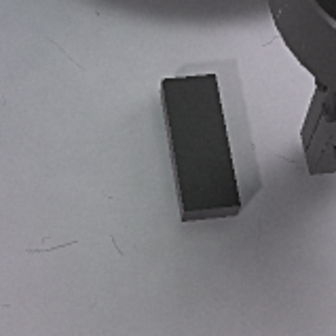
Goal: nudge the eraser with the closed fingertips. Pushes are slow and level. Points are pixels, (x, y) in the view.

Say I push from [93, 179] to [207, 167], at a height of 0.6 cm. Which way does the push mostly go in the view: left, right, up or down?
right

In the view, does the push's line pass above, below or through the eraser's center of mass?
Below it

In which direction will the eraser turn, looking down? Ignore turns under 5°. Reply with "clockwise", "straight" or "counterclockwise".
counterclockwise
